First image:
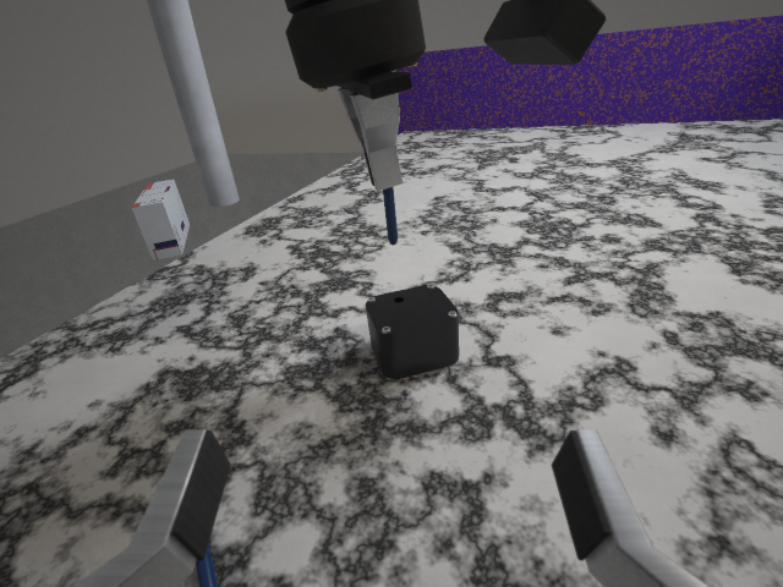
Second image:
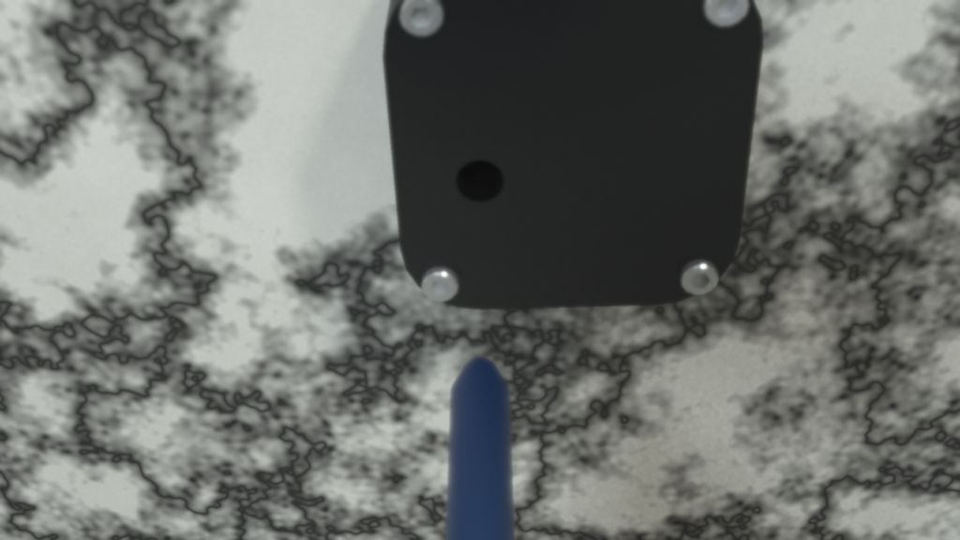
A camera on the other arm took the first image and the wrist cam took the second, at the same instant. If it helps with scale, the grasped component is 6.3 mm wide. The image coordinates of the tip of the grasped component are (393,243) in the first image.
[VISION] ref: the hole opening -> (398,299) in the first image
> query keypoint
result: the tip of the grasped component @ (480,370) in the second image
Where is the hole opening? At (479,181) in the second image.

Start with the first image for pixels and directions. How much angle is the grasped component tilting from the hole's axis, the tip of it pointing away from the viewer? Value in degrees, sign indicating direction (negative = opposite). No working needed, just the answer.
0

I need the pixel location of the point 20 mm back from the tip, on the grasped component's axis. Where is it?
(390,213)

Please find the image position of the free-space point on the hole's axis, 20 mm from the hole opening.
(396,273)

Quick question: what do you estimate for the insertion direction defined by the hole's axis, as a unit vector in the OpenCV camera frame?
[0.09, 0.86, 0.50]

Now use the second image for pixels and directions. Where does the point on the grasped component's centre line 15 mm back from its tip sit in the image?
(480,468)

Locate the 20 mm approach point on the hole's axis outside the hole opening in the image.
(479,263)

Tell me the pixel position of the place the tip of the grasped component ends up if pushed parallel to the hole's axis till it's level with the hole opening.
(480,180)

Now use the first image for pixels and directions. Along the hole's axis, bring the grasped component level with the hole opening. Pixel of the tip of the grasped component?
(399,299)
